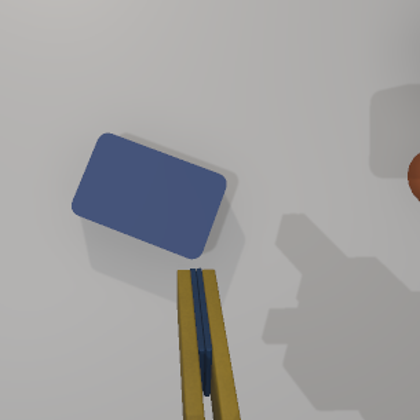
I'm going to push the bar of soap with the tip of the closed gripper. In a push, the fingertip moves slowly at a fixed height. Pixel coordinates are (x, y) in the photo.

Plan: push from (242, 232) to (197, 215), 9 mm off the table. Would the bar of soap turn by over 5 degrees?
No
